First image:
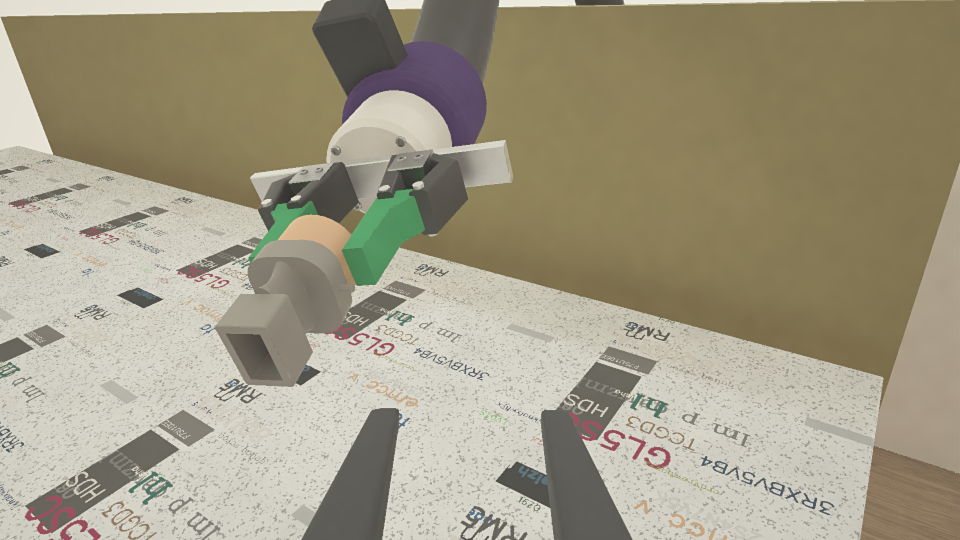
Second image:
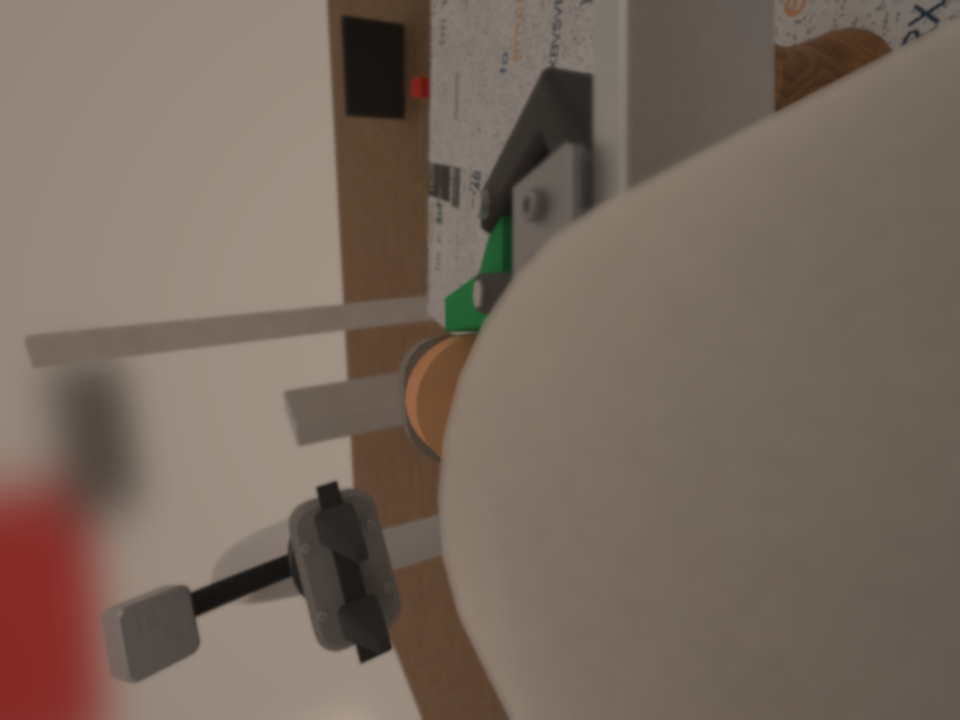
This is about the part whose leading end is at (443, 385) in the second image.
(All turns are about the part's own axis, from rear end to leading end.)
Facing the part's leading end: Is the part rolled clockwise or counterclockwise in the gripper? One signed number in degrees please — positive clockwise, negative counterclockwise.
4

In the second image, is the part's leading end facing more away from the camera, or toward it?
away

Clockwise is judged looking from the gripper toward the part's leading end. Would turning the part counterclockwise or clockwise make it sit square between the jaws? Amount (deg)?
4° clockwise

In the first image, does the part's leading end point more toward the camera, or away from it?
toward

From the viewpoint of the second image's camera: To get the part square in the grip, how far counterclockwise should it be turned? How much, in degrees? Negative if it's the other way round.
-4

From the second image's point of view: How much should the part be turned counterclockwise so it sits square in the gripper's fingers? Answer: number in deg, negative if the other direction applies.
-4
